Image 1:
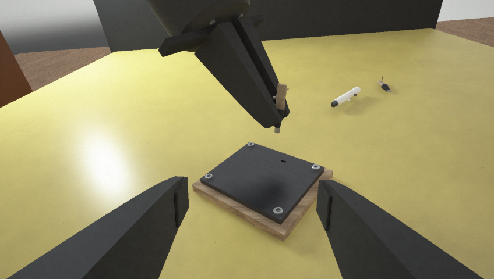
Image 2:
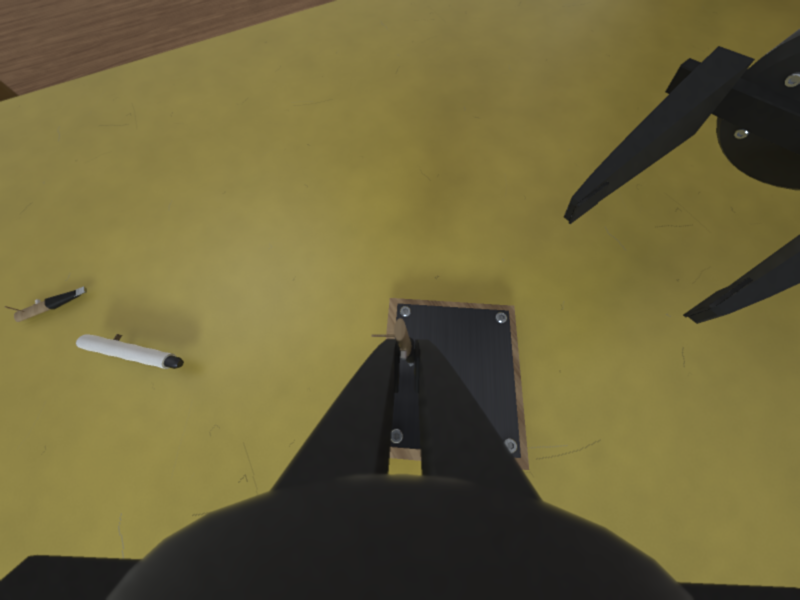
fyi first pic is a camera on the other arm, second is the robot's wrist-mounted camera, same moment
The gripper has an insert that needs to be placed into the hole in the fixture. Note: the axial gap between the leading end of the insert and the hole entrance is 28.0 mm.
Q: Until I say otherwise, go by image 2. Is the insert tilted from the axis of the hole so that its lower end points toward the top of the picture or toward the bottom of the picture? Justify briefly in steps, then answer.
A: Lower end at (411, 361)
30 mm back along its center line: (404, 340)
If it were straight, that would be at (413, 347)
The difference has a component of 6.6 px toward the top of the picture
At about 2.55 px/mm, that's 6.6 / 2.55 = 2.6 mm
Its back end leans asin(2.6 / 30) = 5° that way, so its lower end points toward the bottom of the picture
Final answer: Down

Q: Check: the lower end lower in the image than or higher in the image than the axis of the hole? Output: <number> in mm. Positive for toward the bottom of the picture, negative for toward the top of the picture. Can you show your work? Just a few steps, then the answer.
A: Lower end at (411, 361), hole at (411, 358)
Gap along the axis ≈ 28.0 mm
Pushed straight in, it lands at (410, 369)
Its miss has a component of 11.9 px toward the bottom of the picture
Scale that way ≈ 1.74 px/mm
Offset = 11.9 / 1.74 = 6.8 mm
Final answer: 6.8

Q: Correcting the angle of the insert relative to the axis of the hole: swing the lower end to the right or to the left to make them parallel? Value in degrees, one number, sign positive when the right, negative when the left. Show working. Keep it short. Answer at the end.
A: Lower end at (411, 361)
30 mm back along its center line: (404, 340)
If it were straight, that would be at (413, 347)
The difference has a component of 9.4 px to the left
At about 2.59 px/mm, that's 9.4 / 2.59 = 3.6 mm
Its back end leans asin(3.6 / 30) = 7° that way, so its lower end points to the right
Final answer: -7
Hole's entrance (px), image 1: (283, 161)
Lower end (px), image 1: (276, 132)
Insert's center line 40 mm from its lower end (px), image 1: (282, 87)
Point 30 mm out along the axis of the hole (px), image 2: (413, 346)
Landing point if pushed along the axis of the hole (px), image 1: (277, 158)
